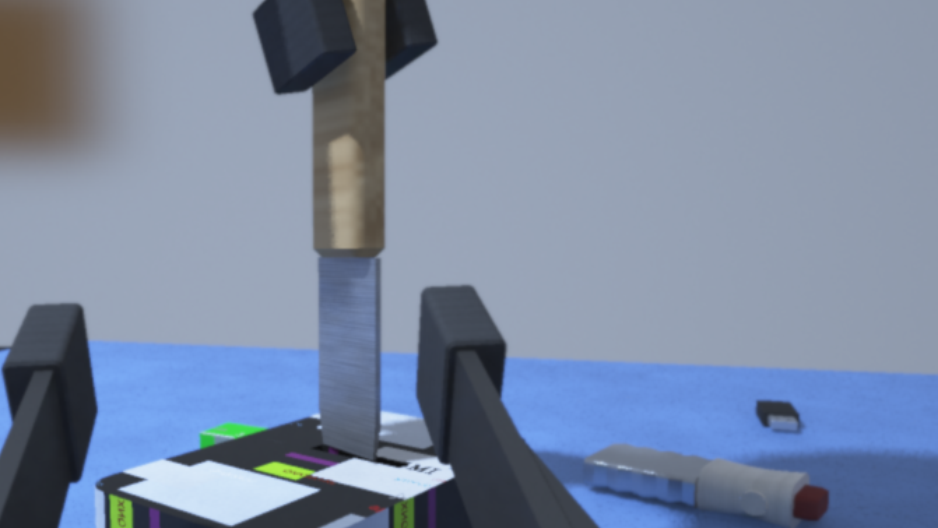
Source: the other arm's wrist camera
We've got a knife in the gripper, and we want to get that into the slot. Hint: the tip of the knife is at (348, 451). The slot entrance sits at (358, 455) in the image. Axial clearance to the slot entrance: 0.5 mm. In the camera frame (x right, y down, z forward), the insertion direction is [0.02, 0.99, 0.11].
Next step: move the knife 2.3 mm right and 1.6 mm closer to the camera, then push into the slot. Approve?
No. Swing the knife's back end 2.6° closer to the camera, pivoting on its lower end. Twist it 17.9° counterclockwise, as seen from its back end. Then make that move, and push it straight in.
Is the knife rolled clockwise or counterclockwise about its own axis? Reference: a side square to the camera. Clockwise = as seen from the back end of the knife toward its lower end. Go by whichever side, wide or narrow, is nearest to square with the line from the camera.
counterclockwise
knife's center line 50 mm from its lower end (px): (348, 232)
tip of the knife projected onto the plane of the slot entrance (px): (348, 453)
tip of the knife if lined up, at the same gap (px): (358, 453)
